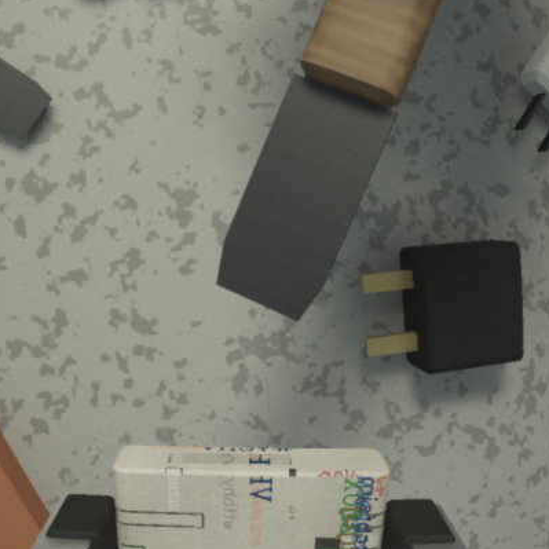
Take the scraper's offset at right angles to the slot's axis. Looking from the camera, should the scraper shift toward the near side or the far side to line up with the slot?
Near side

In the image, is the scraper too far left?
No

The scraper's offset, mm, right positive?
4.5 mm

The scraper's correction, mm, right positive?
-4.5 mm

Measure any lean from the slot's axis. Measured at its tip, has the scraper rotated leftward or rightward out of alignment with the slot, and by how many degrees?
Leftward, 21°

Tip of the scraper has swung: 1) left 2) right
1
